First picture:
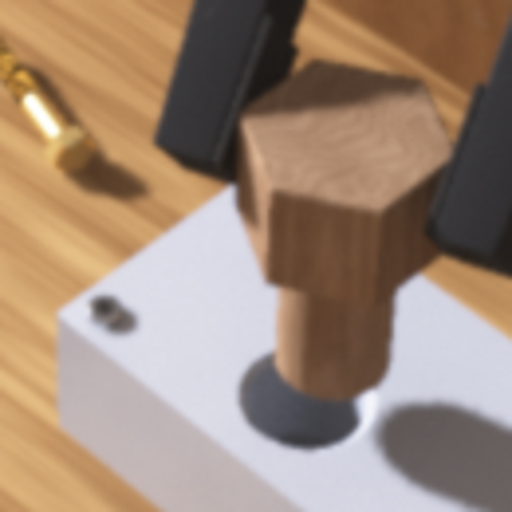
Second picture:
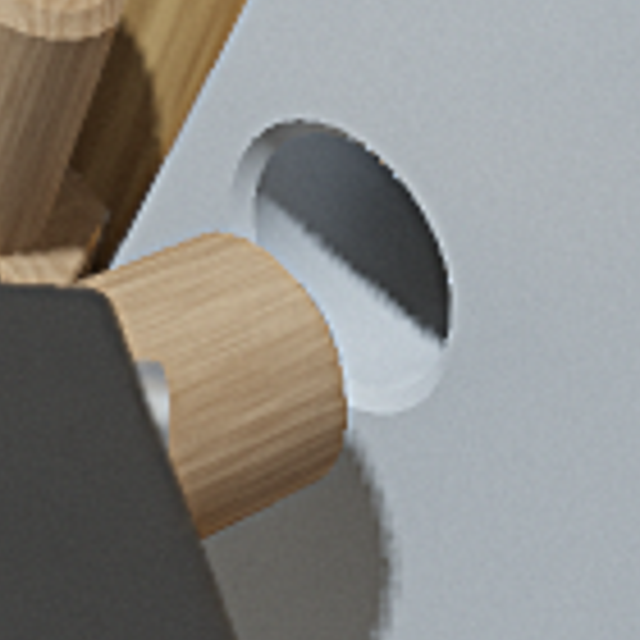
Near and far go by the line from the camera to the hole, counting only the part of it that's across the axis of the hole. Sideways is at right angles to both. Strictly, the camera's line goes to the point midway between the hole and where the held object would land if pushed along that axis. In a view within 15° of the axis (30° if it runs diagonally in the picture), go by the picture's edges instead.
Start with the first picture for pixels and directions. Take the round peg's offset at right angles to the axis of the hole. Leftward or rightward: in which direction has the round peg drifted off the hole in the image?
Rightward
